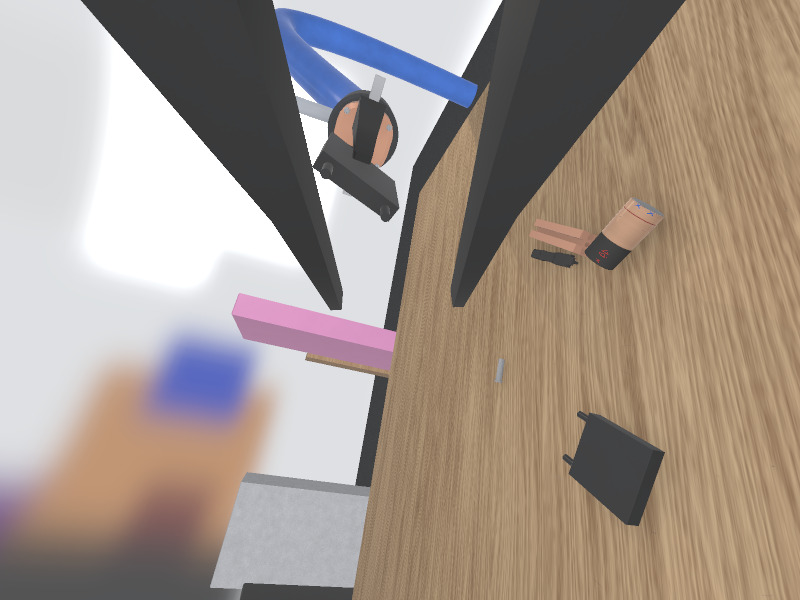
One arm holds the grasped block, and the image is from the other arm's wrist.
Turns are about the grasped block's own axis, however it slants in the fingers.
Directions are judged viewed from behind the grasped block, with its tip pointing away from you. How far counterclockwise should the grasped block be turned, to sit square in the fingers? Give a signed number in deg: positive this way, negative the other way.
-18.0
